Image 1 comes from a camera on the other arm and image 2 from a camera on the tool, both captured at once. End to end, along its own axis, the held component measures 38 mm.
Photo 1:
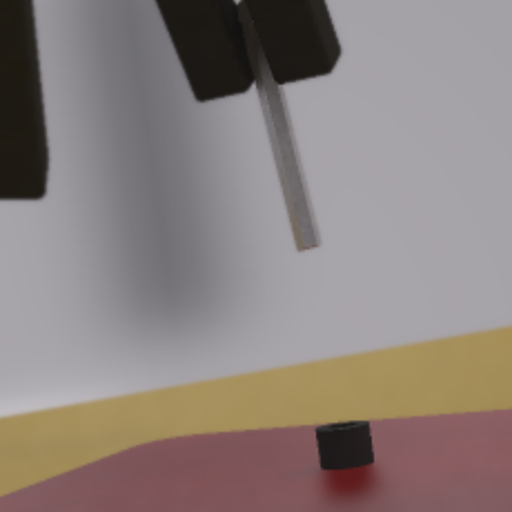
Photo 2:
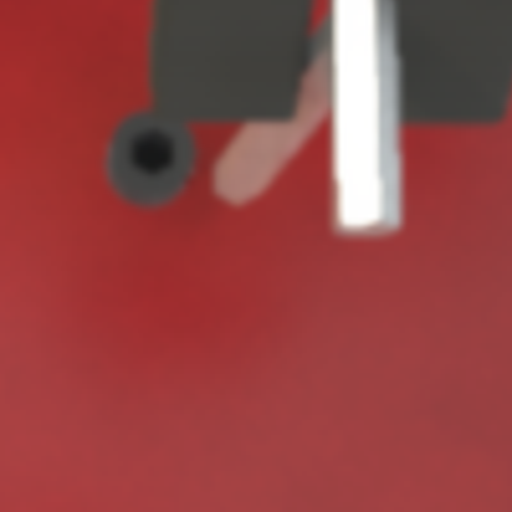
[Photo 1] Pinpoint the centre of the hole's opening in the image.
[342, 425]
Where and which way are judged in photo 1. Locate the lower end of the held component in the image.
[309, 248]
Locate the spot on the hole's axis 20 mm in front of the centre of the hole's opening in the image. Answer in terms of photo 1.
[323, 287]
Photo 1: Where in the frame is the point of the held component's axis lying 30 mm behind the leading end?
[260, 51]
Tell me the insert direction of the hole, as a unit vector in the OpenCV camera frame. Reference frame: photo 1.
[0.15, 0.99, 0.08]
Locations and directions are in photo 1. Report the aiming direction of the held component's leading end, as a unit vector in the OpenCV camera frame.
[0.25, 0.97, 0.07]
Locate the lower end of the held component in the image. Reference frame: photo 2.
[236, 180]
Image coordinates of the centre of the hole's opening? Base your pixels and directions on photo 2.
[152, 151]
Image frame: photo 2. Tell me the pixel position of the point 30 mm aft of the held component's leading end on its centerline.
[336, 54]
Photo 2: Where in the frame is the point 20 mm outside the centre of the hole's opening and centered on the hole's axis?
[170, 92]
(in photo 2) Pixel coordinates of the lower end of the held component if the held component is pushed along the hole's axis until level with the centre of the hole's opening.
[203, 244]
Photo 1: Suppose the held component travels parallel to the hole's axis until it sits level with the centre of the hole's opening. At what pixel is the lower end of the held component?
[333, 418]
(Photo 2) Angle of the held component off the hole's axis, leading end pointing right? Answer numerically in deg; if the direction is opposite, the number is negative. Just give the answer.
-5
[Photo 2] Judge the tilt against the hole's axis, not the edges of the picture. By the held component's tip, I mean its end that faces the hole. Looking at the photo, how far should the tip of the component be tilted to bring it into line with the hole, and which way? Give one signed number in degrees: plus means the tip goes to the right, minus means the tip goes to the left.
5°
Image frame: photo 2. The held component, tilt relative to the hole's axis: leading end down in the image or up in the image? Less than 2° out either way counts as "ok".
down
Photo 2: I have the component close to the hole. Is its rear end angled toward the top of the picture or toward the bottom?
Top
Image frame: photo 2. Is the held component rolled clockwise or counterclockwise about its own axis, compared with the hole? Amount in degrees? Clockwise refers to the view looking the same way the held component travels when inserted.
Hard to tell from this view: probably between 18° clockwise and 10° counterclockwise. A closer look or another angle would help.
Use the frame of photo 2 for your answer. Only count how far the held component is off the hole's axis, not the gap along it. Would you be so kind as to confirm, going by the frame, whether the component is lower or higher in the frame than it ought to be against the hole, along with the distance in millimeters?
Lower, 8 mm
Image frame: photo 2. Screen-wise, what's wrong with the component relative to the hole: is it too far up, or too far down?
It's too far down on the screen.
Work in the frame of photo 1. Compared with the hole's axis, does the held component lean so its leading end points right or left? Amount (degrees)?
right, 6°
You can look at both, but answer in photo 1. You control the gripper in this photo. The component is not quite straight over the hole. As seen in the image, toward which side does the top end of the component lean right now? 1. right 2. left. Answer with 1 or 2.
2
